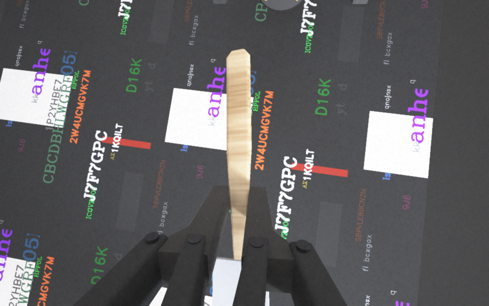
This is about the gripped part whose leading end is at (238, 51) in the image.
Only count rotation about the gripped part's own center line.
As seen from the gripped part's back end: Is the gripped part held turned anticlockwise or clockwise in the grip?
Anticlockwise
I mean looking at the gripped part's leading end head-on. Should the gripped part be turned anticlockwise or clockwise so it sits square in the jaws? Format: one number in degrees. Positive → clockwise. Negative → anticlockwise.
-12
